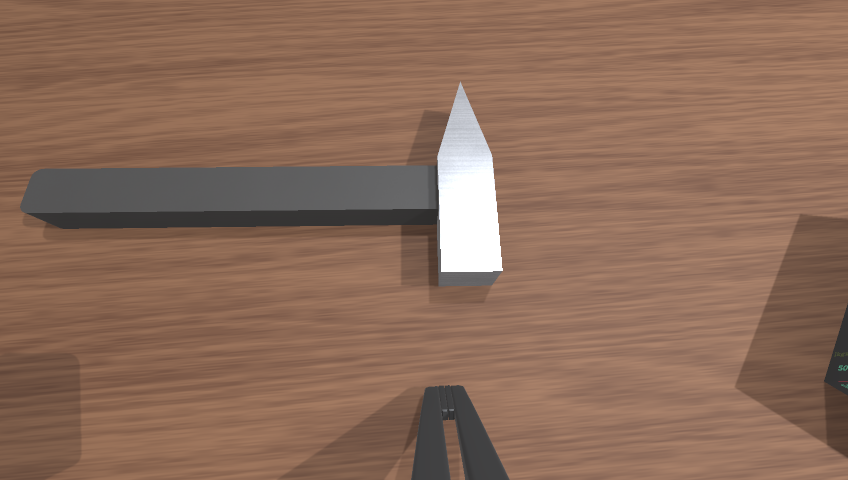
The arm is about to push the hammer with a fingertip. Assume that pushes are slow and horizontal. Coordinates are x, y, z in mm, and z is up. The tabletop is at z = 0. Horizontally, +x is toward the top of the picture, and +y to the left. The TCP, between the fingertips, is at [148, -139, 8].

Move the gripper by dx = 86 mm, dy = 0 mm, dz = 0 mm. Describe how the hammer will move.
It slides along with almost no turn.

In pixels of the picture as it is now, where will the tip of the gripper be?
[440, 197]

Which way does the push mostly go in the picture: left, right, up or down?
up

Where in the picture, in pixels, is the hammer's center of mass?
[438, 198]

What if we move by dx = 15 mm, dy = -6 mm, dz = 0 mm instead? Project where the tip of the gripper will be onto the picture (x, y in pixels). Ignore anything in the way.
[457, 350]

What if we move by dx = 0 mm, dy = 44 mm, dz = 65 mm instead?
[280, 393]
